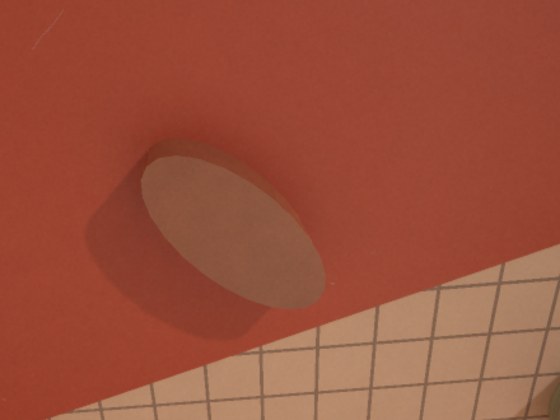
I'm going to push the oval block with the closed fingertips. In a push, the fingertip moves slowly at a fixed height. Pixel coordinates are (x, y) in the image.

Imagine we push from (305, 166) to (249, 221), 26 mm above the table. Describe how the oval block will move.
It slides along with almost no turn.
